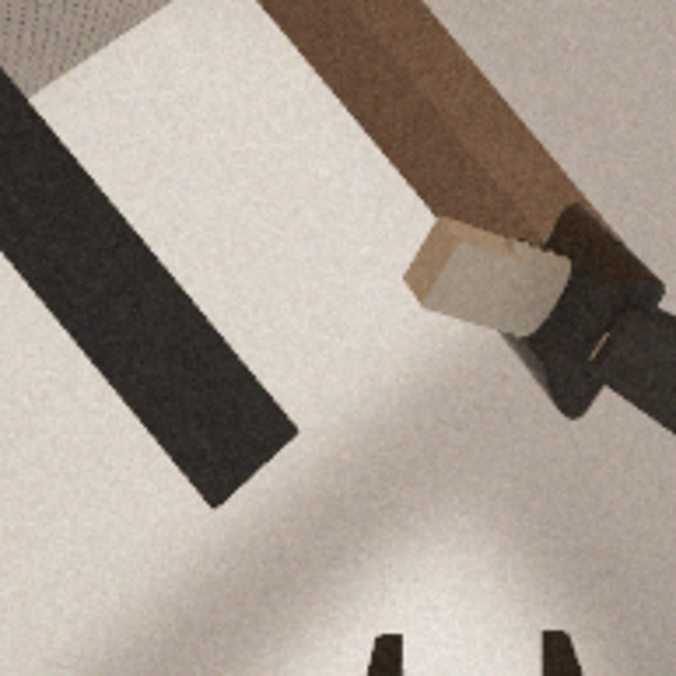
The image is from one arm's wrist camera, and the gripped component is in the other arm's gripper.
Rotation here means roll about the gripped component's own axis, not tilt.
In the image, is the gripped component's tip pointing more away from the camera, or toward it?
toward
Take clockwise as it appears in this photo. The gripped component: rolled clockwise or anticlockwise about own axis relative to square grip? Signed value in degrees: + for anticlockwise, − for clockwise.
-11
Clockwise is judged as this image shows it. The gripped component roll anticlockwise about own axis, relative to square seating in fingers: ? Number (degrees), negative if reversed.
-11
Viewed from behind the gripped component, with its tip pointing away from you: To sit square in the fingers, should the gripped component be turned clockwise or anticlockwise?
clockwise
